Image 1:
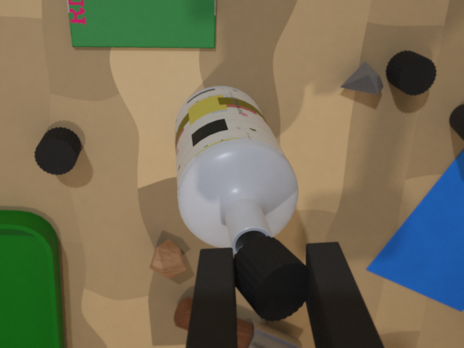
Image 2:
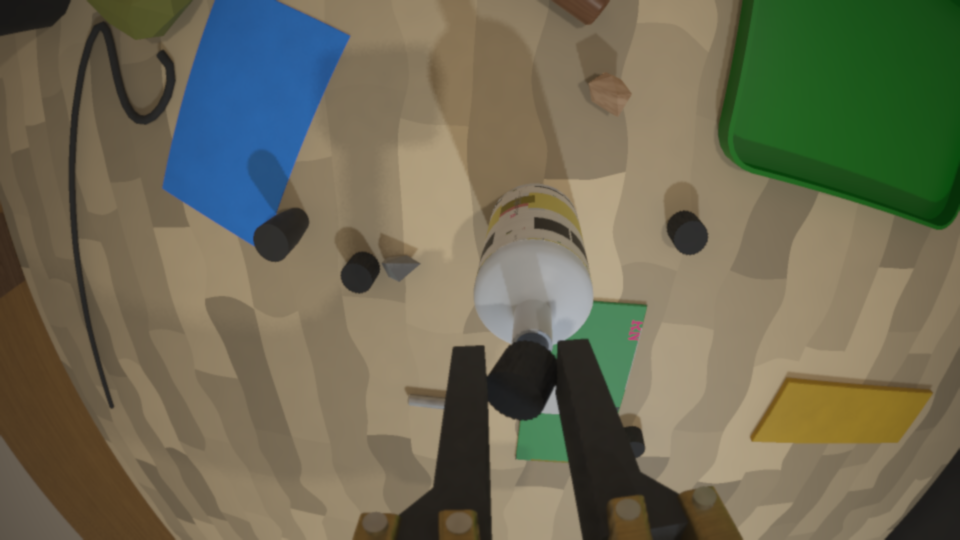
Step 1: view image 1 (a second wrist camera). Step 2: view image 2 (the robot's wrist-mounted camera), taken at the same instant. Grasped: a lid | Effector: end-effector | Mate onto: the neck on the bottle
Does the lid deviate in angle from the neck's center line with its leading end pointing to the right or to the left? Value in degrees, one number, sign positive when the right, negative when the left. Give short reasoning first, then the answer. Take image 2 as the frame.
Leading end at [531, 365]
10 mm back along its center line: [518, 386]
If it were straight, that would be at [530, 387]
The difference has a component of 11.9 px to the left
At about 3.63 px/mm, that's 11.9 / 3.63 = 3.3 mm
Its rear end leans asin(3.3 / 10) = 19° that way, so its leading end points to the right
Answer: 19
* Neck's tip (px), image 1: [252, 245]
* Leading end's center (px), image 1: [257, 263]
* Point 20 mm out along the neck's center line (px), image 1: [264, 288]
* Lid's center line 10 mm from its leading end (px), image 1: [275, 283]
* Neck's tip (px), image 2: [532, 346]
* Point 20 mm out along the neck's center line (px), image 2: [530, 389]
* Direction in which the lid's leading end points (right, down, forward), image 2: [0.42, -0.45, 0.78]
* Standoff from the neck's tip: 9.1 mm
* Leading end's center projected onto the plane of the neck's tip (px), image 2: [532, 346]
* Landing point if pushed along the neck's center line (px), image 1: [252, 245]
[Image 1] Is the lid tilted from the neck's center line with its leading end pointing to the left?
Yes
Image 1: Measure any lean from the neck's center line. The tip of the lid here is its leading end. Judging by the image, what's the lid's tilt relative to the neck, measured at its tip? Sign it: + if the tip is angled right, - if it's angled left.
-19°
